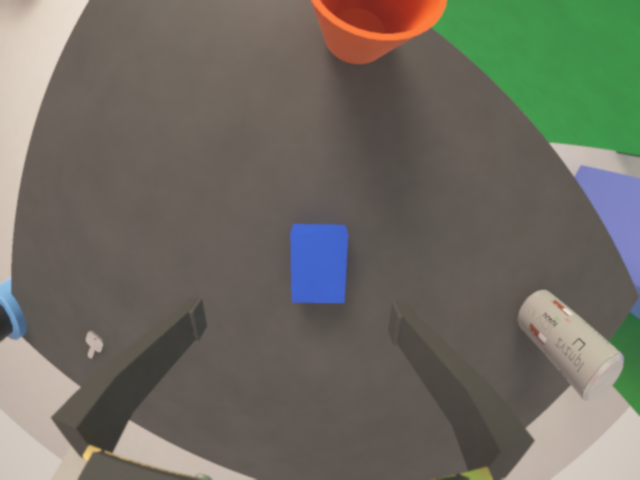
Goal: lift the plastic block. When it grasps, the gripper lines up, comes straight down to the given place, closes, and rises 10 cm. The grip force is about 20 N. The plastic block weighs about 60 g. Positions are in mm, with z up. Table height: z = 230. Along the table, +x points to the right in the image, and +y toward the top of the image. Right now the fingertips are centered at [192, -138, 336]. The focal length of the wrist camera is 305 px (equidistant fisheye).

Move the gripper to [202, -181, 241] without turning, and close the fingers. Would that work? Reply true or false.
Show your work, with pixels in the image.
Open fingertips: [258, 297] and [373, 298]
Their height above the table: 11 mm
Way in: clear.
The fingers overlap it by 15 mm from their tips.
Width at the pads: 43 mm
Once gripped, the pads press on it head-on.
Weight: about 60 g
Center of mass: [318, 263], 29 mm horizontally from the middle of where it's gripped
The pads can hold that.
Answer: true
